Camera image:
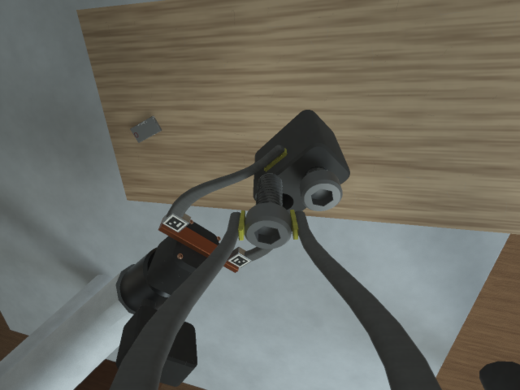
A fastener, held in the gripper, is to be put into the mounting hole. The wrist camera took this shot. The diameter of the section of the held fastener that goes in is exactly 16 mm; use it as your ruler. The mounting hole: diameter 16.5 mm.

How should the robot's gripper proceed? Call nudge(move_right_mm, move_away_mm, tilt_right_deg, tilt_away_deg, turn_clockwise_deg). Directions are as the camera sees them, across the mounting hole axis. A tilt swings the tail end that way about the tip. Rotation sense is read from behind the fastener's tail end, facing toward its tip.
nudge(7.3, 23.2, 3, 0, 0)
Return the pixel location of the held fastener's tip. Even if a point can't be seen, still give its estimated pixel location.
(270, 182)
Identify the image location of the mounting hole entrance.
(282, 202)
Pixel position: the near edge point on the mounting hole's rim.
(281, 193)
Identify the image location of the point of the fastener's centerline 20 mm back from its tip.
(269, 203)
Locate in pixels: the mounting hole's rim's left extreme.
(270, 203)
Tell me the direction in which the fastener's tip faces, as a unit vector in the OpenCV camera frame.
[0.06, -0.63, 0.77]
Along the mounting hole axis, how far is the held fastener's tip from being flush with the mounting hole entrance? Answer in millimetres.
7.0 mm
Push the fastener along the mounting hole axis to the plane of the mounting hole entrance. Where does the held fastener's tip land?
(269, 176)
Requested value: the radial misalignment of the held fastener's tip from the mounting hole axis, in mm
24.3
